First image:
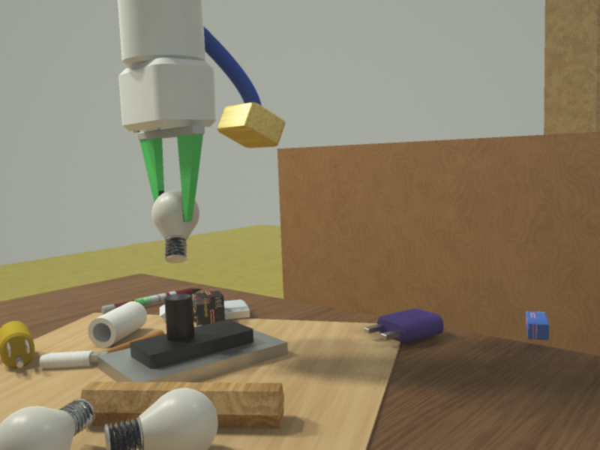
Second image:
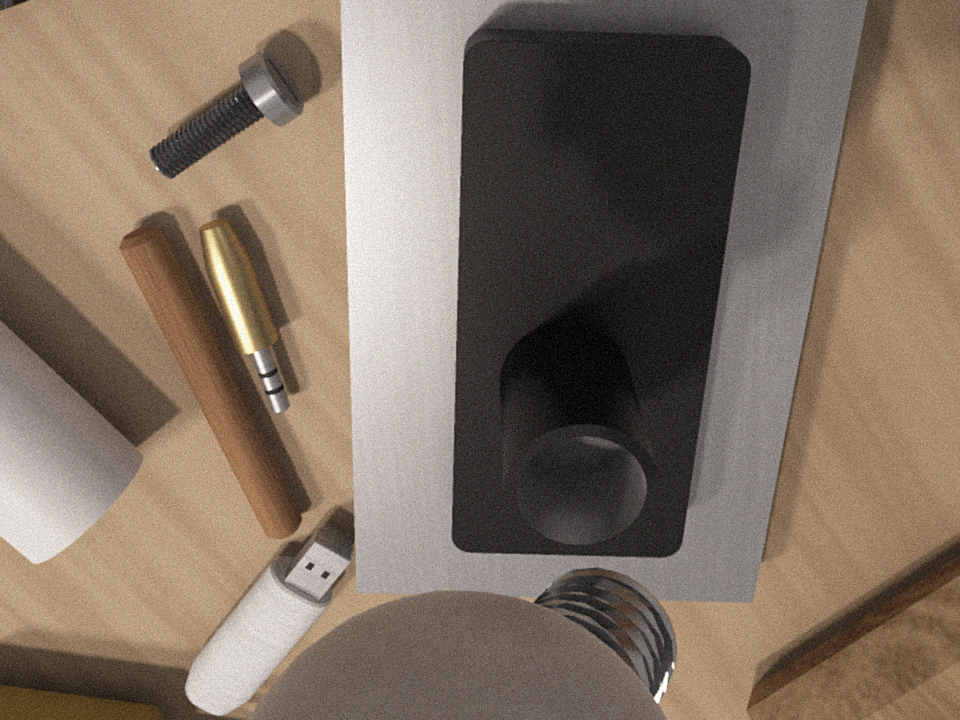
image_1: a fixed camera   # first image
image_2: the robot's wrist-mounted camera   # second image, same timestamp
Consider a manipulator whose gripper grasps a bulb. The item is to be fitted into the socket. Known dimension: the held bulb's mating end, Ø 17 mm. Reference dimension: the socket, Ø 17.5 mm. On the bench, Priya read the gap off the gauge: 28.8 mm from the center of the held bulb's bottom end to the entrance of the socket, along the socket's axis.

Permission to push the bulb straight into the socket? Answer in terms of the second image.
Not yet. Tilt the bulb's back end 20.4° to the right and 21.0° further from the camera, pivoting on its leading end. Then guide it straight in.
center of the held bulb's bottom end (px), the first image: [176, 259]
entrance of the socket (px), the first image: [178, 296]
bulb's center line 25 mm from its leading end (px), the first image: [175, 229]
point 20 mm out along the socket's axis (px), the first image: [176, 271]
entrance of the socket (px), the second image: [581, 492]
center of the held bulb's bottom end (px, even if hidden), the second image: [604, 638]
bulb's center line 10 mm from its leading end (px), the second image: [575, 676]
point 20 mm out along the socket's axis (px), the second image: [596, 587]
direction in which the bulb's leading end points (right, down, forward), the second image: [0.40, -0.15, 0.90]
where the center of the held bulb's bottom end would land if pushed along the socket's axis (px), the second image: [581, 491]
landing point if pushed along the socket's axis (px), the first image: [178, 296]
